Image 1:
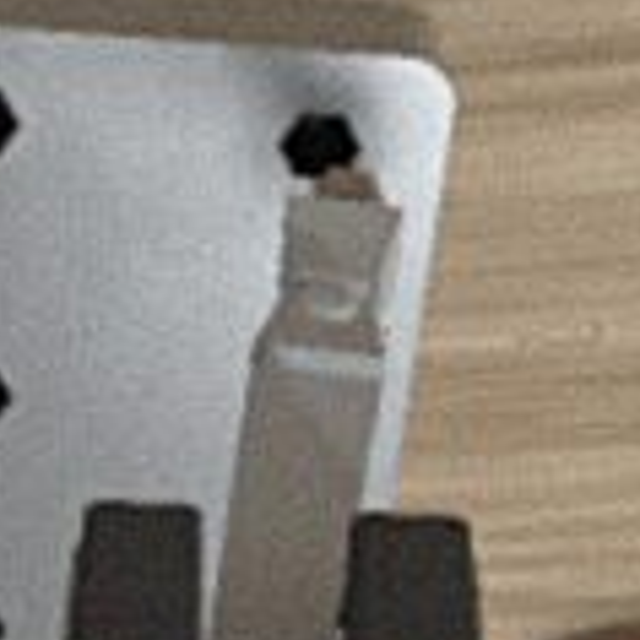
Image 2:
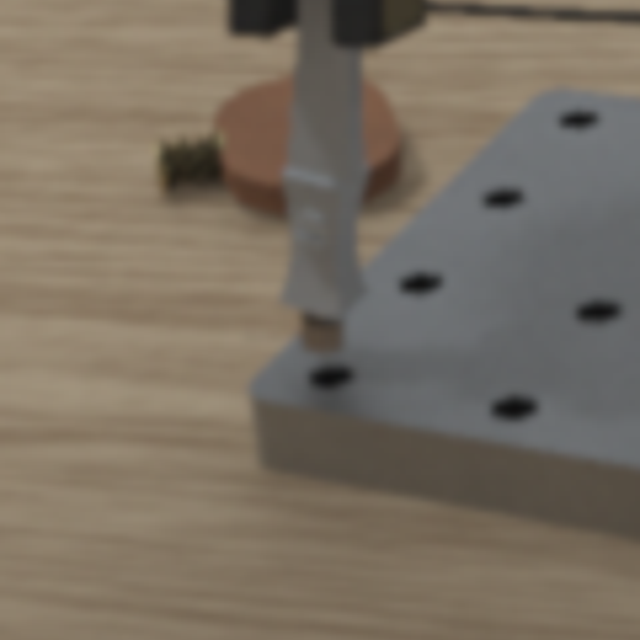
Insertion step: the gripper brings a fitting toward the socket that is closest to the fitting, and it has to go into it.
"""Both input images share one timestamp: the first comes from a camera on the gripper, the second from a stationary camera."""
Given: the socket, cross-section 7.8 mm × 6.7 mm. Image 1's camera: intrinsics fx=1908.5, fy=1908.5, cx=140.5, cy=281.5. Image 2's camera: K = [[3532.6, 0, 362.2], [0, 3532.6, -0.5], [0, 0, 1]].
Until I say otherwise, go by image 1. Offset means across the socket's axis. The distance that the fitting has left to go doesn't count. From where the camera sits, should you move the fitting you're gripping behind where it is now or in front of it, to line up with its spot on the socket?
In front
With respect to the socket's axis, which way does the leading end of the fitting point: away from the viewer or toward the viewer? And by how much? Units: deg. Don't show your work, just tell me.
2° toward
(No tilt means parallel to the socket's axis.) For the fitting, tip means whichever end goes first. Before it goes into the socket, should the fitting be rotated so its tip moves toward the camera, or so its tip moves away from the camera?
It should be rotated so its tip moves away from the camera.
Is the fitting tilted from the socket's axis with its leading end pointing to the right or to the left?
Right
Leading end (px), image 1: (348, 200)
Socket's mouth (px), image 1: (319, 147)
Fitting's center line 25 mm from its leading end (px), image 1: (318, 368)
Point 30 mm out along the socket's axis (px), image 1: (328, 331)
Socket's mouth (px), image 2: (330, 376)
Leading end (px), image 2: (322, 343)
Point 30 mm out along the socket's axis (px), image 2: (308, 195)
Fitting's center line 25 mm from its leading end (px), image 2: (325, 192)
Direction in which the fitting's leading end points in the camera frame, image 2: [-0.02, 0.91, 0.41]
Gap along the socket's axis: 3 mm
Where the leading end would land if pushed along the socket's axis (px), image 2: (324, 363)
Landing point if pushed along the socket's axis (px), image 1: (347, 181)
